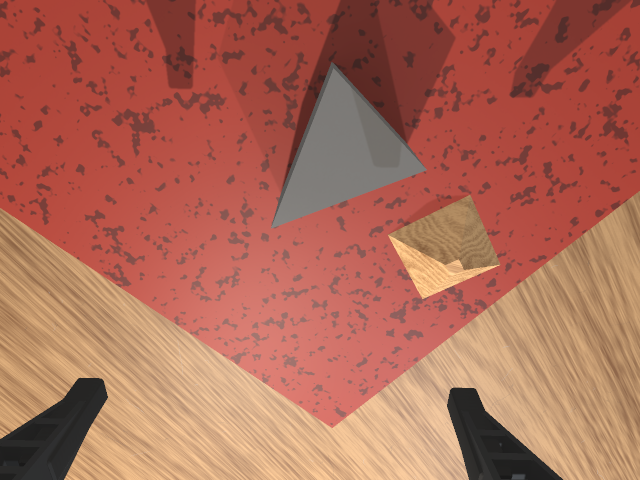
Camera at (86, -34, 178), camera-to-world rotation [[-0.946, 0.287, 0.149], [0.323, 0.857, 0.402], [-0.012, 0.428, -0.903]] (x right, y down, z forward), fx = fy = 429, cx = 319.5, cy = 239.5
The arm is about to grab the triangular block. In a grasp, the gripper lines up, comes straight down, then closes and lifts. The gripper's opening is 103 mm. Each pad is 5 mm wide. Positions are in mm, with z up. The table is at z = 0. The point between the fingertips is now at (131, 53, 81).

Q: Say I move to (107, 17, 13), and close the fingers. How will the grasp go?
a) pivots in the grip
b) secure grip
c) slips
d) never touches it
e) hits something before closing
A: b

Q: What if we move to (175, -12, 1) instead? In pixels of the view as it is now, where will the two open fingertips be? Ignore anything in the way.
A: (21, 163) and (264, 170)

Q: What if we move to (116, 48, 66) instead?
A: (159, 330) and (477, 338)

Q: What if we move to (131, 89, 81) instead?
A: (162, 465) and (469, 473)
